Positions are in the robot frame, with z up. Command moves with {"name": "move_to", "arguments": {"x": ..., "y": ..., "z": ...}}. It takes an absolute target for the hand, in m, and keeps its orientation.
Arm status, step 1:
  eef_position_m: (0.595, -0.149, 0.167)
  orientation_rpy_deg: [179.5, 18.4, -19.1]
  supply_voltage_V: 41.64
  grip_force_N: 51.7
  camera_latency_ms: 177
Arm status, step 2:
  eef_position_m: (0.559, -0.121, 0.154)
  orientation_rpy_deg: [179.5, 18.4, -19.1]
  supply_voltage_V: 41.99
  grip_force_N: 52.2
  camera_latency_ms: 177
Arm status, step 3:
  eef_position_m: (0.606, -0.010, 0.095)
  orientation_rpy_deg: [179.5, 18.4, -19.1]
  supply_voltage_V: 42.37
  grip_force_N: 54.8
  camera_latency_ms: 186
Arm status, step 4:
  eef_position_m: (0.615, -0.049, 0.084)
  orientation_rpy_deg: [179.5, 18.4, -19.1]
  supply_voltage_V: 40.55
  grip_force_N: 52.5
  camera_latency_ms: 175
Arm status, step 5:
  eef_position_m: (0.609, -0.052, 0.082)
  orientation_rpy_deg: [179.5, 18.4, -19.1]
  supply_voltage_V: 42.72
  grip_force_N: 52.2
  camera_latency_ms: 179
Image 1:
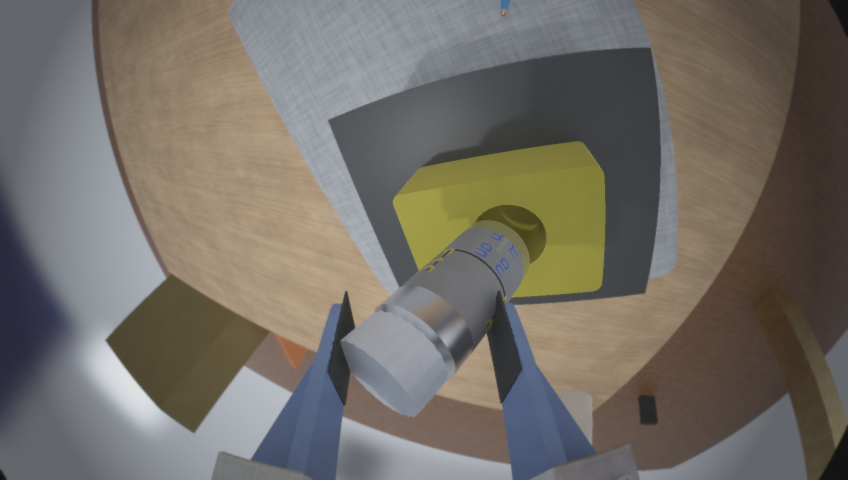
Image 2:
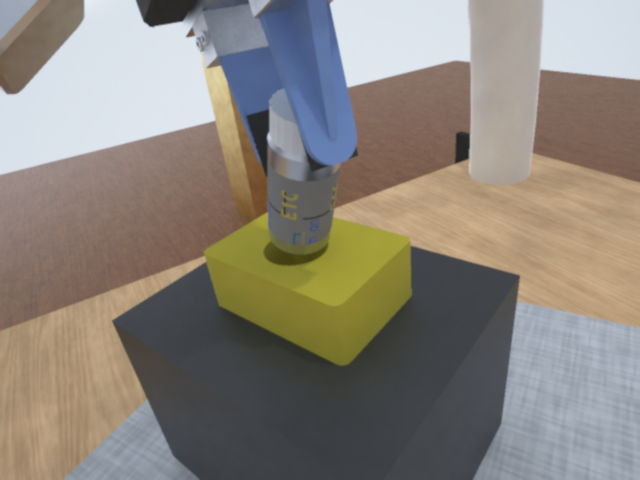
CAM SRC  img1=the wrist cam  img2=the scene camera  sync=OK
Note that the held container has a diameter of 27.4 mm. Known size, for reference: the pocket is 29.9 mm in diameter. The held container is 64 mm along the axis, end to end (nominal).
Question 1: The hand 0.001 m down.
{"name": "move_to", "arguments": {"x": 0.609, "y": -0.052, "z": 0.081}}
